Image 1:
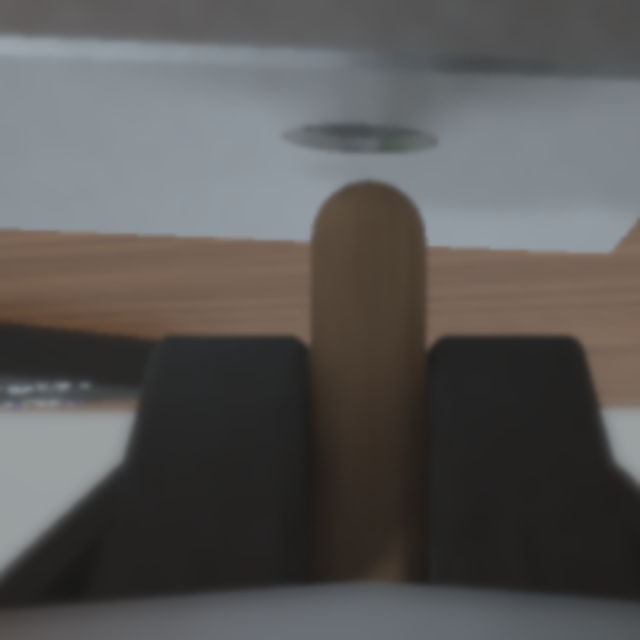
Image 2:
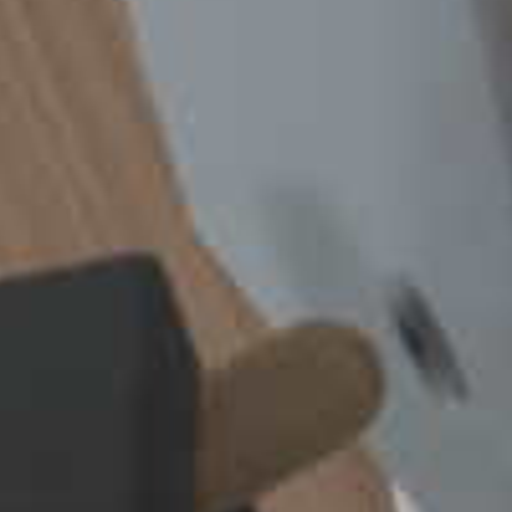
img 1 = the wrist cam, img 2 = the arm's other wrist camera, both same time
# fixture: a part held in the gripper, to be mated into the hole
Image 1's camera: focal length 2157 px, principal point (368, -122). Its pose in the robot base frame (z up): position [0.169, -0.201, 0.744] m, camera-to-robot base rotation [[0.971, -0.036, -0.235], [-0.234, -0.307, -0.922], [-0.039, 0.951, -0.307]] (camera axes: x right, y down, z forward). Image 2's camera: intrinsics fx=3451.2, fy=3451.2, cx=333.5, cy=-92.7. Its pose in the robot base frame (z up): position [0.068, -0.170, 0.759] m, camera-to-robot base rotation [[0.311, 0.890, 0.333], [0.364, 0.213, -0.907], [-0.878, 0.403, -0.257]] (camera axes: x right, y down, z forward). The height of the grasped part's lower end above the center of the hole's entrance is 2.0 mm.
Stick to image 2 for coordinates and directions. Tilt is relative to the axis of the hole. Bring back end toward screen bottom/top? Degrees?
Toward screen top, 3.8°
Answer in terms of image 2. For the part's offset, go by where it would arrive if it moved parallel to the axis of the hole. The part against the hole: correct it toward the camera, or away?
toward the camera
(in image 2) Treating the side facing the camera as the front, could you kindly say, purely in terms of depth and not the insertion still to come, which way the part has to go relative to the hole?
Toward the front
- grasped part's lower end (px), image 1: (368, 182)
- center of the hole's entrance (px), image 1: (360, 139)
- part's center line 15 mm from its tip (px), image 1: (368, 472)
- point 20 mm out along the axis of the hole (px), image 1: (344, 534)
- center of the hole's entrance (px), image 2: (425, 344)
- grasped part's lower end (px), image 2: (374, 351)
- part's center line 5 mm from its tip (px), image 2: (284, 404)
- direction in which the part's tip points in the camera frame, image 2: [0.84, -0.46, 0.28]
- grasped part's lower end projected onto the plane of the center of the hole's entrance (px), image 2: (411, 333)
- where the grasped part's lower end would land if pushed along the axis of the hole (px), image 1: (370, 146)
